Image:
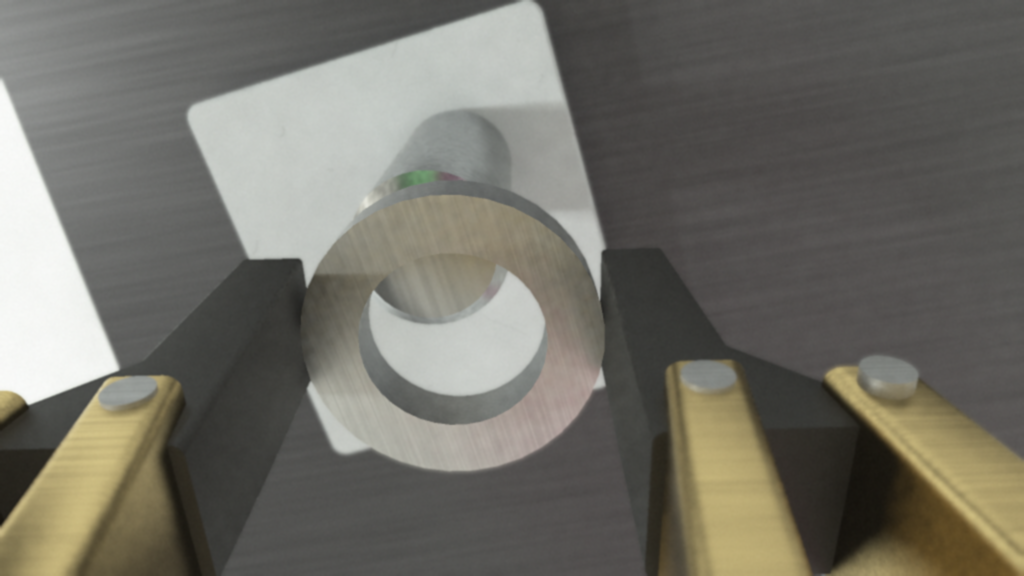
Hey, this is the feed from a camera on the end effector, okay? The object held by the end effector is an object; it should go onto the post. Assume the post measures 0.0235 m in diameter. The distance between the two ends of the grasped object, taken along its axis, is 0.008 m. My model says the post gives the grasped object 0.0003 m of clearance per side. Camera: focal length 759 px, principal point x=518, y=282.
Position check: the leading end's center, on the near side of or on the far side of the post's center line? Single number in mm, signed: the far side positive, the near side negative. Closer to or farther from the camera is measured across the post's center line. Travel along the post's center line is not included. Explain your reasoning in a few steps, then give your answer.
Leading end at x=457, y=318, post at x=428, y=254
Gap along the axis ≈ 6.6 mm
Pushed straight on, it lands at x=460, y=299
Its miss has a component of 36.4 px to the far side
Scale that way ≈ 6.51 px/mm
Offset = 36.4 / 6.51 = 5.6 mm
Final answer: 5.6

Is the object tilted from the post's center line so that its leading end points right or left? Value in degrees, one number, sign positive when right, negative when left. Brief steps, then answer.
Leading end at x=457, y=318
10 mm back along its center line: x=451, y=350
If it were straight, that would be at x=451, y=350
The difference has a component of 0.0 px right
At about 8.04 px/mm, that's 0.0 / 8.04 = 0.0 mm
Its back end leans asin(0.0 / 10) = 0° that way
Final answer: 0

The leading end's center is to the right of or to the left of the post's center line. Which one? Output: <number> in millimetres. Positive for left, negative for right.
-6.0

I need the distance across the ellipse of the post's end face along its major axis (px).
138 px

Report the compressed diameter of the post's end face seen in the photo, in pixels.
128 px

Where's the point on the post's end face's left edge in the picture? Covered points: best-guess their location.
x=360, y=238

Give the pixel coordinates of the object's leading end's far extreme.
x=427, y=435

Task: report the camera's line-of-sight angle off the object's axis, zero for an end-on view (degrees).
24°

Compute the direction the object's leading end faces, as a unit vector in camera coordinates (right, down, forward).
[-0.01, -0.35, 0.93]

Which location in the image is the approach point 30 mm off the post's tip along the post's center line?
x=398, y=346

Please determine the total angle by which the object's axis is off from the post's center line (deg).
0°
